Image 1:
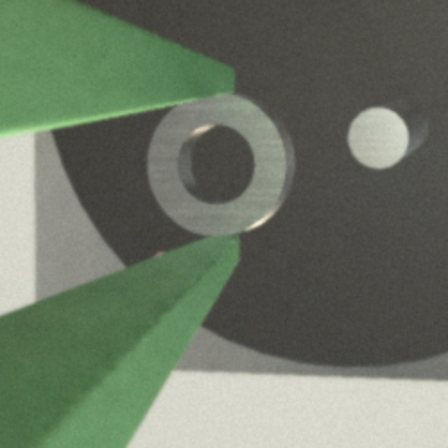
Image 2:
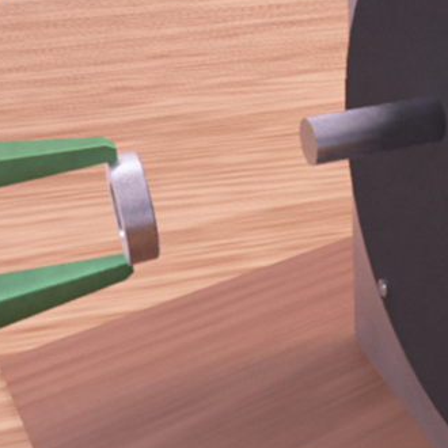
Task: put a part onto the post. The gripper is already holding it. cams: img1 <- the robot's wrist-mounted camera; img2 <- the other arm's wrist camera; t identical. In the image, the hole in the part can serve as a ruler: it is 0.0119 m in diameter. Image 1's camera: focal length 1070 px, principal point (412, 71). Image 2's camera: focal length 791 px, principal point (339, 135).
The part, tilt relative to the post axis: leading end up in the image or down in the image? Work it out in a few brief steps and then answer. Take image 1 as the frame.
Leading end at (227, 162)
10 mm back along its center line: (206, 166)
If it were straight, that would be at (206, 169)
The difference has a component of 2.7 px up in the image
At about 6.95 px/mm, that's 2.7 / 6.95 = 0.4 mm
Its back end leans asin(0.4 / 10) = 2° that way, so its leading end points down in the image
Answer: down
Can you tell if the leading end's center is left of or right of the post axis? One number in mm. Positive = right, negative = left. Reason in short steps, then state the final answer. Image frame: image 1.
Leading end at (227, 162), post at (378, 138)
Gap along the axis ≈ 39.8 mm
Pushed straight on, it lands at (290, 140)
Its miss has a component of 87.4 px left
Scale that way ≈ 5.2 px/mm
Offset = 87.4 / 5.2 = 16.8 mm
Answer: -16.8
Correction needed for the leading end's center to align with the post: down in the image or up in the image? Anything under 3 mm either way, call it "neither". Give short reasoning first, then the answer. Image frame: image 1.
Leading end at (227, 162), post at (378, 138)
Gap along the axis ≈ 39.8 mm
Pushed straight on, it lands at (290, 140)
Its miss has a component of 3.4 px down in the image
Scale that way ≈ 5.29 px/mm
Offset = 3.4 / 5.29 = 0.6 mm
Answer: neither
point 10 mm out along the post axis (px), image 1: (369, 142)
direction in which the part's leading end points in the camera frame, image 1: [0.14, 0.02, 0.99]
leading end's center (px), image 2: (146, 204)
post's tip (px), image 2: (308, 142)
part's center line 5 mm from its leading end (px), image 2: (120, 210)
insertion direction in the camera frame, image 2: [0.92, -0.17, 0.35]
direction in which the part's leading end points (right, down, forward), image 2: [0.92, -0.21, 0.34]
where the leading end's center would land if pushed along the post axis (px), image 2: (336, 166)
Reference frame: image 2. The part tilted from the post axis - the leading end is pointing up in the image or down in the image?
up
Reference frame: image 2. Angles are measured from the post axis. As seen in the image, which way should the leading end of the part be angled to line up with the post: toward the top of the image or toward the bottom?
bottom
